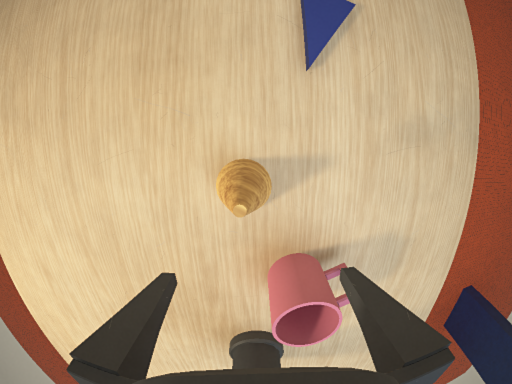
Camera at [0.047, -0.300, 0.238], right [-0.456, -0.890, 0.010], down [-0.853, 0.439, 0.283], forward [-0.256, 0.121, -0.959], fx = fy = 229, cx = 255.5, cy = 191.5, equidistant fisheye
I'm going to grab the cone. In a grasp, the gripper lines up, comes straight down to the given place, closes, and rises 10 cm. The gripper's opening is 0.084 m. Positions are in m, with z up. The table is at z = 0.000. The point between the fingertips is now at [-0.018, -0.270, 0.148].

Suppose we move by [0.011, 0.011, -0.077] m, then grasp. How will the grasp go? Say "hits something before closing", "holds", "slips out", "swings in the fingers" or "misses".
holds

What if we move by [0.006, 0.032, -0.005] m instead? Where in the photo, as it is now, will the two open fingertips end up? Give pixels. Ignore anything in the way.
[132, 280] and [278, 285]

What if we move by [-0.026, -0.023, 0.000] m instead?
[239, 299] and [385, 284]
